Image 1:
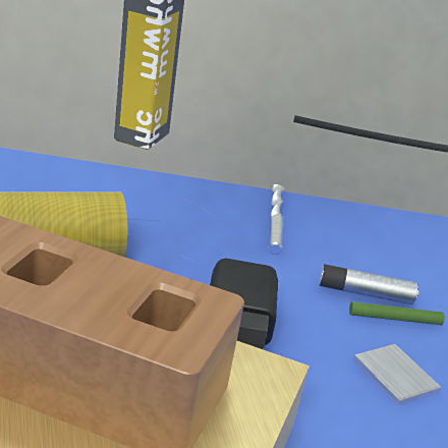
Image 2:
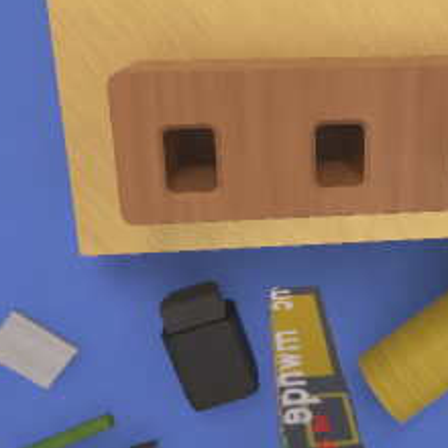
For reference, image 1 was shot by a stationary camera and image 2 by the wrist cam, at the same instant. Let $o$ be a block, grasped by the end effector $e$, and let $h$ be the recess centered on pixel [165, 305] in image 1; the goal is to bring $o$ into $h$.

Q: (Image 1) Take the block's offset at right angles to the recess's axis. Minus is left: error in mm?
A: -12.1 mm
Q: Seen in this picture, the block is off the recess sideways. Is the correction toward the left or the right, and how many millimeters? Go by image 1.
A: Toward the right, 12.1 mm
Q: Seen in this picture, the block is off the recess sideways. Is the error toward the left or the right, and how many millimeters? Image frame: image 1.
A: Toward the left, 12.1 mm
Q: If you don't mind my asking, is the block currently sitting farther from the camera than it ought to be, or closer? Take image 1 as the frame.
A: farther
